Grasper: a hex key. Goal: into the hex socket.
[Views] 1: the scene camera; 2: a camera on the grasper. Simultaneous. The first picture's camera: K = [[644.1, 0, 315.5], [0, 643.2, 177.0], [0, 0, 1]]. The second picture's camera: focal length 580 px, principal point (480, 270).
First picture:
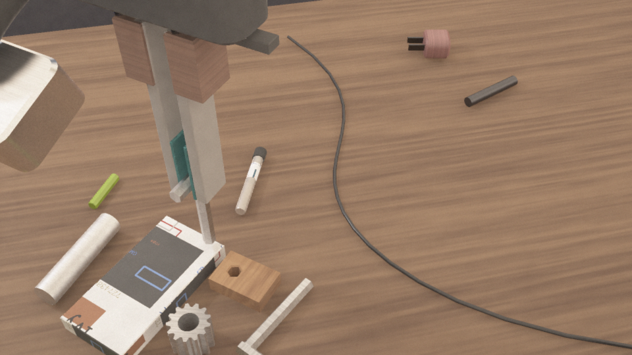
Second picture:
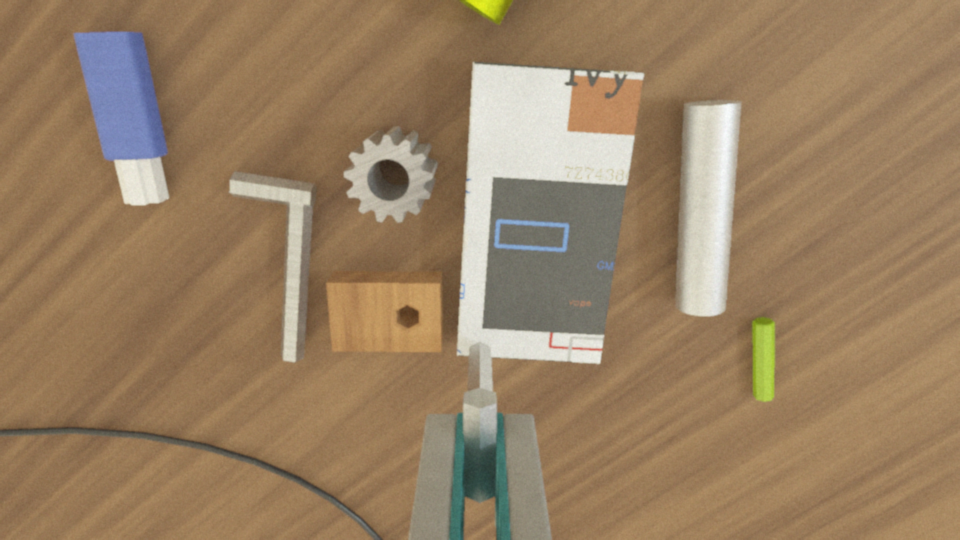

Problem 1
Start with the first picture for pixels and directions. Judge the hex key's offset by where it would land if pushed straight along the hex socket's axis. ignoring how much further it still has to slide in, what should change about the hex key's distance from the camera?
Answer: make it closer
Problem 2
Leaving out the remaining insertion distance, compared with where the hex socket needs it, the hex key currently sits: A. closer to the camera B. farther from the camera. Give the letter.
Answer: B
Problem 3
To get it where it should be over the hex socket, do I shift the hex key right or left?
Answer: right
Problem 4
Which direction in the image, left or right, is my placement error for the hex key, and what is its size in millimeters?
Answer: Left, 12.8 mm
